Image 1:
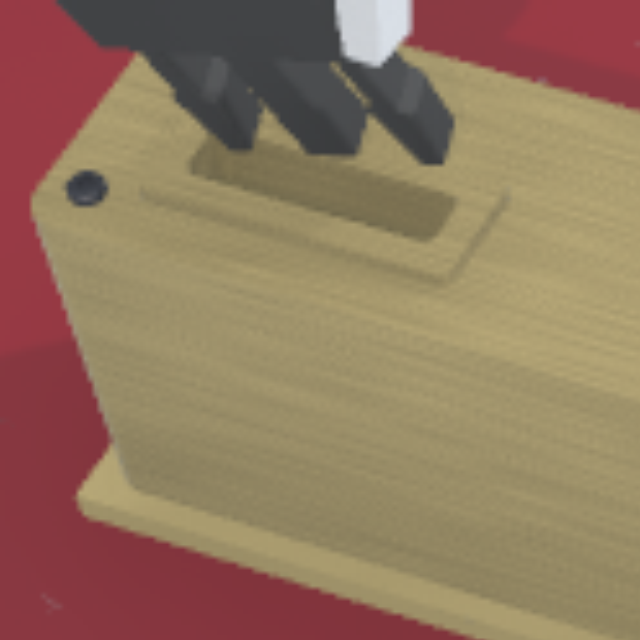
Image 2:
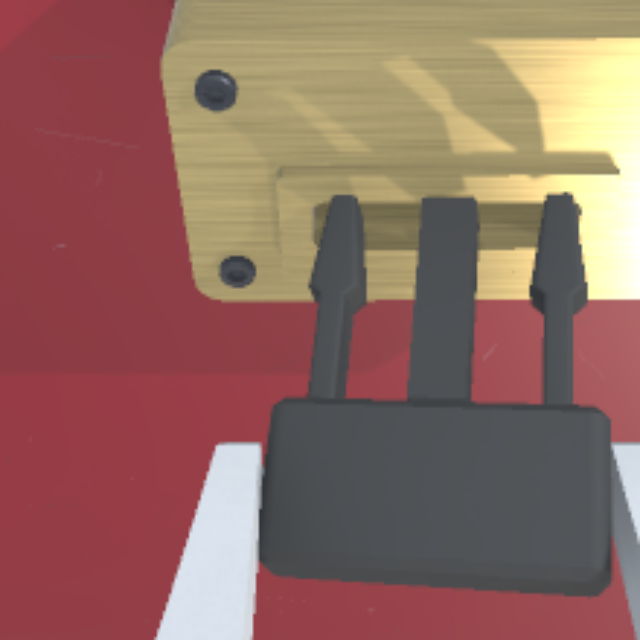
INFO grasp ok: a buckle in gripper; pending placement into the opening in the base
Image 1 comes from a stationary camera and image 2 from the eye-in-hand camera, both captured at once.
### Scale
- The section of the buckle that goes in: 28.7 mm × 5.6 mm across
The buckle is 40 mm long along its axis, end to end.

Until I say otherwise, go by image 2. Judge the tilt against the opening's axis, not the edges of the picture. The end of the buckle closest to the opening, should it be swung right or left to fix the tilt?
It should be swung left.
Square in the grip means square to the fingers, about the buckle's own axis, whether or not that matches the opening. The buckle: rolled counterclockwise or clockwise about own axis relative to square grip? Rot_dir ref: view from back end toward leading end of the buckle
counterclockwise
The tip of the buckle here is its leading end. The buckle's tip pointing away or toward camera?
toward
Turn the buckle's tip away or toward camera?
away
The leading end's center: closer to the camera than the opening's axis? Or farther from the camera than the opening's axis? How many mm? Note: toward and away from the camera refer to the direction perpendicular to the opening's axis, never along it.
4.9 mm closer
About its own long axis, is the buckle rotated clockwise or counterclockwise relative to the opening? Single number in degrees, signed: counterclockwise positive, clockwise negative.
9
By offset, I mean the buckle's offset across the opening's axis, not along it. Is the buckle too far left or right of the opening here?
right
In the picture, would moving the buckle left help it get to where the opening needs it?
Yes
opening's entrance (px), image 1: (322, 184)
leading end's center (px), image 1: (341, 134)
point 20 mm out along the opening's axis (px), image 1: (282, 46)
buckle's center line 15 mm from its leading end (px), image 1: (279, 65)
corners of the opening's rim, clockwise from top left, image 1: (215, 126), (463, 197), (431, 244), (181, 171)
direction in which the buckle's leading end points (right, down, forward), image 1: [0.26, 0.29, 0.92]
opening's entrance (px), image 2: (445, 226)
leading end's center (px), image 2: (451, 207)
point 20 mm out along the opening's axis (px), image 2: (457, 358)
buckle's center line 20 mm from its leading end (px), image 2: (440, 379)
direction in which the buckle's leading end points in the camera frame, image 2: [0.10, -0.89, 0.44]
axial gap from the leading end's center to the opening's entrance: 2.7 mm
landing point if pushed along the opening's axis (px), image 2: (449, 192)
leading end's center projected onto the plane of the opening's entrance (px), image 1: (346, 153)
